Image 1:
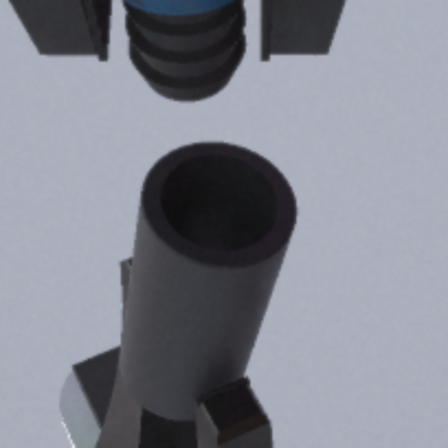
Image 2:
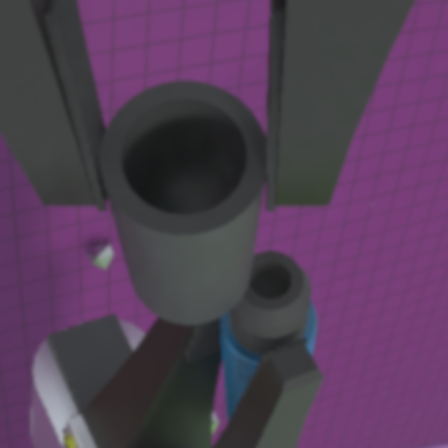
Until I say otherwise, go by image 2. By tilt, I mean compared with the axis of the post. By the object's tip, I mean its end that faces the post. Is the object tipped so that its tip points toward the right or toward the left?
Its tip points toward the left.
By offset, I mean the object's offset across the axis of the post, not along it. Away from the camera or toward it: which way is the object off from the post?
toward
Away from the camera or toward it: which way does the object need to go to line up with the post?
away
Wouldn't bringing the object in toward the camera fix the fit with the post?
No
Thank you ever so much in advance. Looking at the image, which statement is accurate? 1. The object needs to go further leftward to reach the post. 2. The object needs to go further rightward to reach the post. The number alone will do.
2
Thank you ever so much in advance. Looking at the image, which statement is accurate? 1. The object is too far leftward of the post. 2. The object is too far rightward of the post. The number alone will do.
1
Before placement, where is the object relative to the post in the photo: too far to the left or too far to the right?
It's too far to the left.
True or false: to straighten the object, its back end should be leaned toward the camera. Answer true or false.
false
